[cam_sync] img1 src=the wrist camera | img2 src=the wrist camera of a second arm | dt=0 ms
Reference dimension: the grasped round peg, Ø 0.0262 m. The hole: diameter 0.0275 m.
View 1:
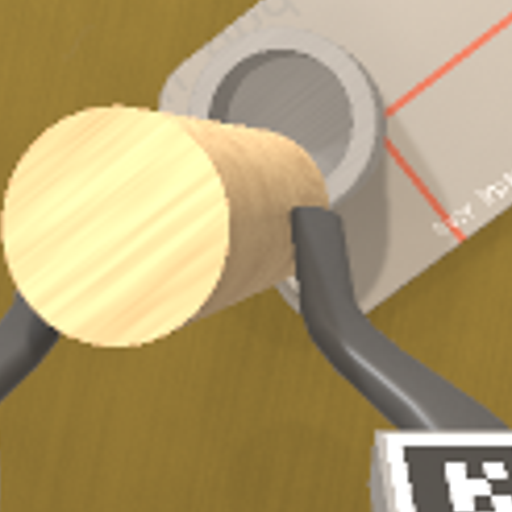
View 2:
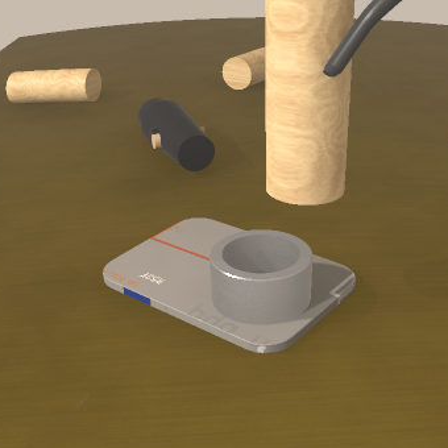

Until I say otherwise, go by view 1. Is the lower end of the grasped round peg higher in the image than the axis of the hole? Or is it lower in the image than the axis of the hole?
lower
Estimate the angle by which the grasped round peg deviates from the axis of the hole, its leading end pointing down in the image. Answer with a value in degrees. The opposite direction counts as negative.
0
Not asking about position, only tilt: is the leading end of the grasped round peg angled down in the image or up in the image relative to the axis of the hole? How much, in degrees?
0 deg
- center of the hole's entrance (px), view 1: (279, 121)
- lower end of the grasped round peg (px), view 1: (251, 207)
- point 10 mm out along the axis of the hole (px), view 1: (269, 119)
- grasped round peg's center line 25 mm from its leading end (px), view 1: (216, 211)
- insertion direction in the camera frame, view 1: [0.26, 0.12, 0.96]
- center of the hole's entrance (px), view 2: (261, 252)
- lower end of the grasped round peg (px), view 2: (305, 188)
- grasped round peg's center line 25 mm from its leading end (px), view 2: (307, 118)
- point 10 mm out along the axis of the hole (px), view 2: (261, 227)
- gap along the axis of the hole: 23.1 mm
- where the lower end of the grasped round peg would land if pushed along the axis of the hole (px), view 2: (302, 247)
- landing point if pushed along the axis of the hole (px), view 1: (277, 203)
